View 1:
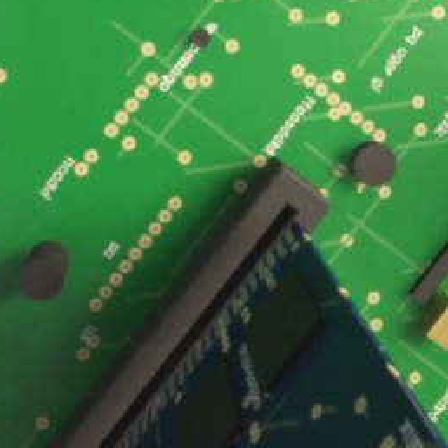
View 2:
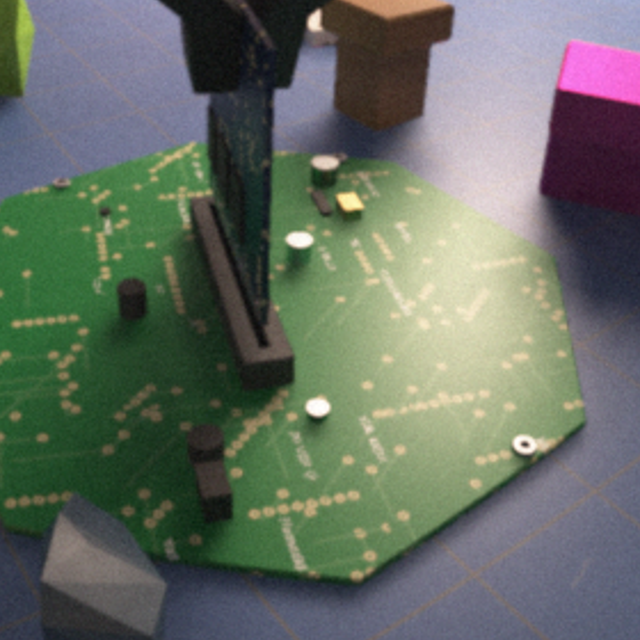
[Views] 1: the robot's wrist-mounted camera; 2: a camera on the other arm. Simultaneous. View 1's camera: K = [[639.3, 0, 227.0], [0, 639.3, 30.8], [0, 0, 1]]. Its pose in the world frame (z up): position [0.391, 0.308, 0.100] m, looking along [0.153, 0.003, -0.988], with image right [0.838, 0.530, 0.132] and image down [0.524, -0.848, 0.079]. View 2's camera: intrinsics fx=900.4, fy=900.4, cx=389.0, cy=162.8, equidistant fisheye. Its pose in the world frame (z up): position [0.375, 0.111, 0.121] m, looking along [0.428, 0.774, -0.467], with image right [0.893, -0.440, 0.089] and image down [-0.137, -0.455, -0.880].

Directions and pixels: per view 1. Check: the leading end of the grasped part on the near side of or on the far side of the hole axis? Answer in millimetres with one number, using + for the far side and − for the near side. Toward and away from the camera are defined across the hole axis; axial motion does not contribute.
0
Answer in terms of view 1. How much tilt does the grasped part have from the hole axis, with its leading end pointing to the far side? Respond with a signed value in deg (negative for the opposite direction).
0.1
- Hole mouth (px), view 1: x=177, y=355
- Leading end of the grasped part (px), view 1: x=179, y=376
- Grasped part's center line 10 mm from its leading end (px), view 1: x=183, y=425
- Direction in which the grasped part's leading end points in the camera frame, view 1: [-0.13, -0.08, 0.99]
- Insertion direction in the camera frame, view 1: [-0.13, -0.08, 0.99]
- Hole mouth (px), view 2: x=235, y=267
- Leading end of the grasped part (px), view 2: x=235, y=248
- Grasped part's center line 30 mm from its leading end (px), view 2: x=235, y=120
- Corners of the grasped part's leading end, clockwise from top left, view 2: x=209, y=187, x=216, y=187, x=267, y=323, x=259, y=324
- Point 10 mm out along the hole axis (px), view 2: x=235, y=228
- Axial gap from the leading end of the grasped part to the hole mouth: 5 mm
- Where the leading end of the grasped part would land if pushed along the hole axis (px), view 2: x=235, y=267
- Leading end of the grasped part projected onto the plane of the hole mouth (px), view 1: x=177, y=355
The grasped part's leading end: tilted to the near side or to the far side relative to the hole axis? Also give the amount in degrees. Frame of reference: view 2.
Near side, 0.1°
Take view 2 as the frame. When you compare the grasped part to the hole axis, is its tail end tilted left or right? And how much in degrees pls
0.0°
